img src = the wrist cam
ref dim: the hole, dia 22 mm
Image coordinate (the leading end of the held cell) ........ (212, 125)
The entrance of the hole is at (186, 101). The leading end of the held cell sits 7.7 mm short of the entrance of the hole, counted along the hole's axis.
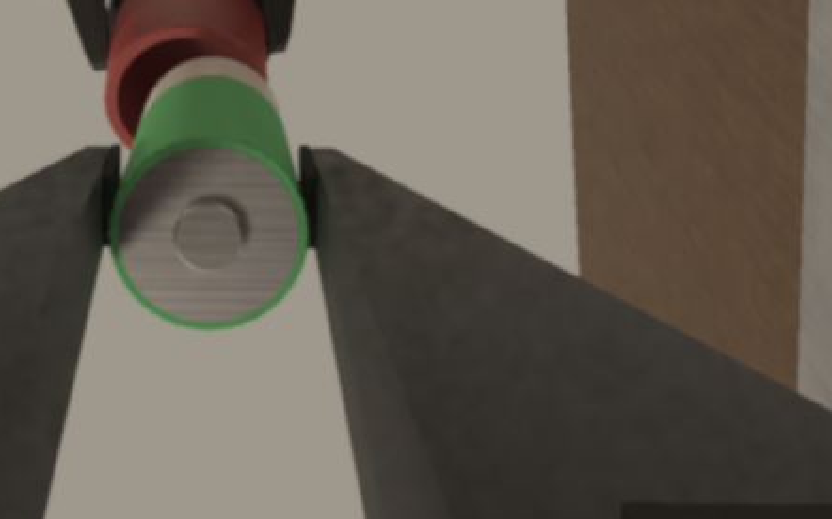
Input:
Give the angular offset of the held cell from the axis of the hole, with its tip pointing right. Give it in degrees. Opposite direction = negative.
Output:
1
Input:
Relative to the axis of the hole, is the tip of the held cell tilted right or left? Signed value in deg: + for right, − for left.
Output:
1
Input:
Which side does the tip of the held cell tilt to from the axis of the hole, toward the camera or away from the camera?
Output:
away
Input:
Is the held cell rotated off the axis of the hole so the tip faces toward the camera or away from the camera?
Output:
away
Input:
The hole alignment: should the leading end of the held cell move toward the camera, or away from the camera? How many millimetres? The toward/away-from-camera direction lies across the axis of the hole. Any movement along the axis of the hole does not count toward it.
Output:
0.0 mm
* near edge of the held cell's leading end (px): (214, 56)
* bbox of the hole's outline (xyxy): [116, 37, 256, 161]
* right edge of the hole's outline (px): (256, 102)
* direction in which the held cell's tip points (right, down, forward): [0.01, -0.18, 0.98]
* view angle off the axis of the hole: 27°
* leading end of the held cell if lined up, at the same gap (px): (185, 124)
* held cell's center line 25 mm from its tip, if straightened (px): (211, 211)
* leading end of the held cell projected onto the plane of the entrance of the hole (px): (212, 101)
